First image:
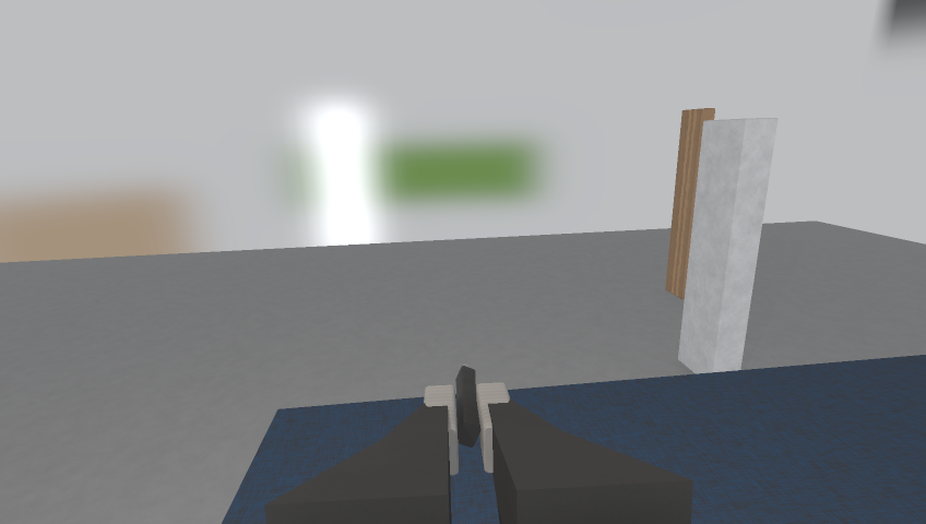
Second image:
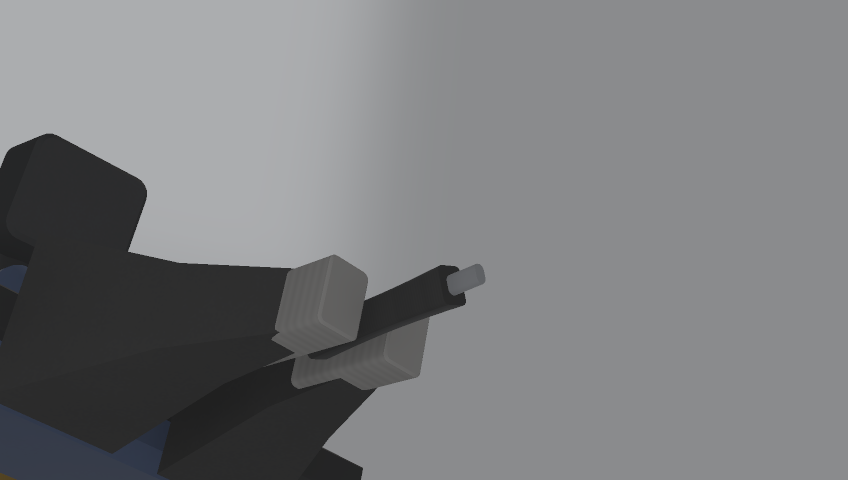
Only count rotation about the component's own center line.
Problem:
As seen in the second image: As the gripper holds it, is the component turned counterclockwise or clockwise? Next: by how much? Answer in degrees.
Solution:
24° counterclockwise

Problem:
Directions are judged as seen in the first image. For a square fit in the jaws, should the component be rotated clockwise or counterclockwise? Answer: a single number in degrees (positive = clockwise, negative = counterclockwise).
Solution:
-24

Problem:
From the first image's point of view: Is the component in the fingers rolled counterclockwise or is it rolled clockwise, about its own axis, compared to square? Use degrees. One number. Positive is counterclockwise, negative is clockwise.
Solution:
-24

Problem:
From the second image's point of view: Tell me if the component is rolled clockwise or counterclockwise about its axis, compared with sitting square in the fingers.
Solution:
counterclockwise

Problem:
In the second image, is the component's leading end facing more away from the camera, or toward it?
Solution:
toward
